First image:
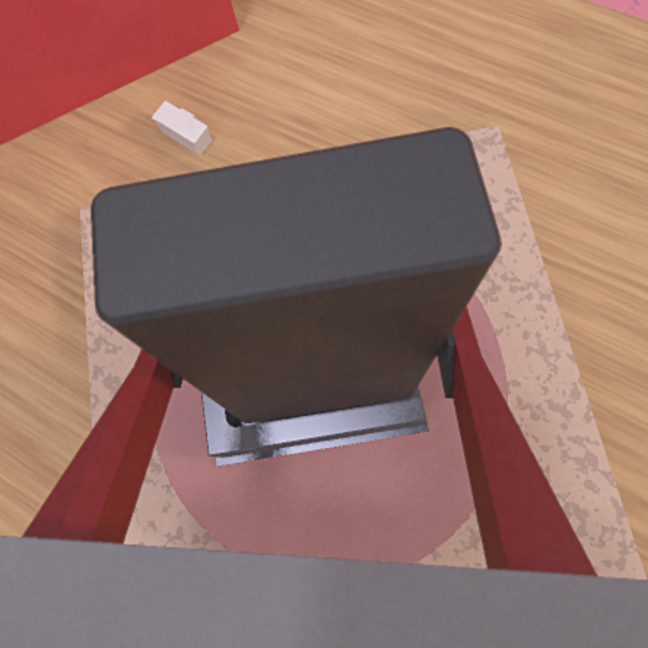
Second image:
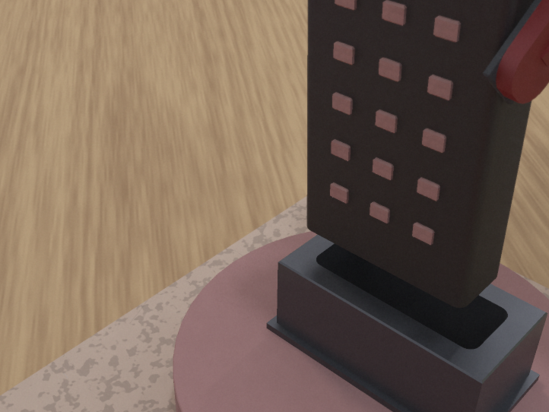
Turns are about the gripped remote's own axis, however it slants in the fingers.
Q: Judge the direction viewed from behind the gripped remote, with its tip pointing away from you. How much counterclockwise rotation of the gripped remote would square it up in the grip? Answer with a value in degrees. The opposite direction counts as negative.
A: -11
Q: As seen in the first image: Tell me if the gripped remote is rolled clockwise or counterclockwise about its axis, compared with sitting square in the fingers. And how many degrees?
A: Counterclockwise, 11°
